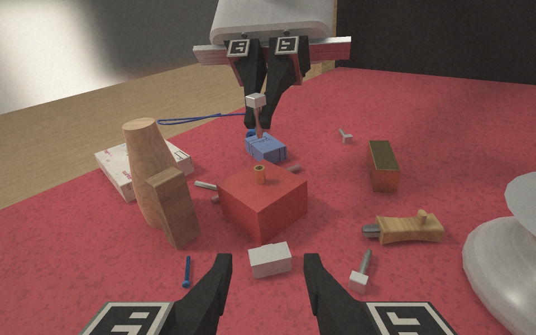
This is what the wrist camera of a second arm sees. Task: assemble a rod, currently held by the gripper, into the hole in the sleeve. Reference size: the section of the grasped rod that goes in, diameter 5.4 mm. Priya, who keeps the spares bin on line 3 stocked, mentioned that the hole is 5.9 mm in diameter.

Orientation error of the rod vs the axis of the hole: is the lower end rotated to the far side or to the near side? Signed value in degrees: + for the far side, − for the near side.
0
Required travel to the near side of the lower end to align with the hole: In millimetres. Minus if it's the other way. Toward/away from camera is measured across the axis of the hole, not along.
+1.6
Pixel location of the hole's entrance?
x=259, y=167
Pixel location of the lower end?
x=259, y=137
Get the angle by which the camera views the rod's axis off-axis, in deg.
65
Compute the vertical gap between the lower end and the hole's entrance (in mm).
26.1
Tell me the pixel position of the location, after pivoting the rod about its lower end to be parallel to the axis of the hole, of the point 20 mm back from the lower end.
x=257, y=112
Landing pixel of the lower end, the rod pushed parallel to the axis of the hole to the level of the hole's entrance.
x=263, y=166
